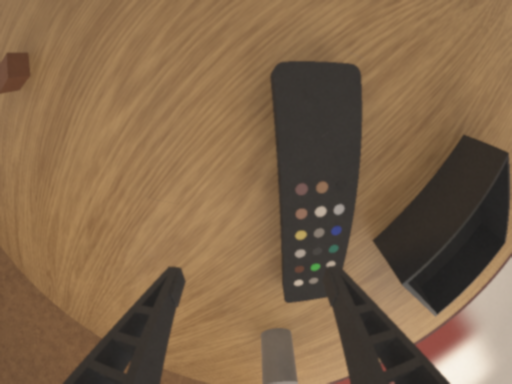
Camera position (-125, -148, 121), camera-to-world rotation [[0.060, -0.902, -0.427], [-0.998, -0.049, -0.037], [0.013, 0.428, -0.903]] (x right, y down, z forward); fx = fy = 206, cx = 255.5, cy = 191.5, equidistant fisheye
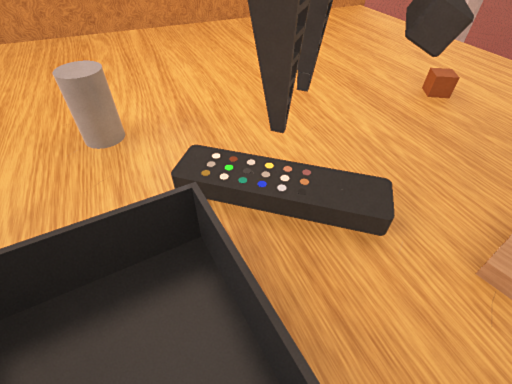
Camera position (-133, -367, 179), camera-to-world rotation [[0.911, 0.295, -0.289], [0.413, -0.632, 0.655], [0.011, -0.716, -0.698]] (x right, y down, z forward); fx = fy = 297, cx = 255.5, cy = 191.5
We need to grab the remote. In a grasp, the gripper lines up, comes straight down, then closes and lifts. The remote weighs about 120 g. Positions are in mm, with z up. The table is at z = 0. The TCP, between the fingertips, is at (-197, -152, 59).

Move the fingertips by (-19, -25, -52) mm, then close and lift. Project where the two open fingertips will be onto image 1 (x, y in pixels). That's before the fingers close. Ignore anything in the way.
(241, 241) and (330, 238)

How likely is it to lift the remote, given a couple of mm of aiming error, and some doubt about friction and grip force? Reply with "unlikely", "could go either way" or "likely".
unlikely
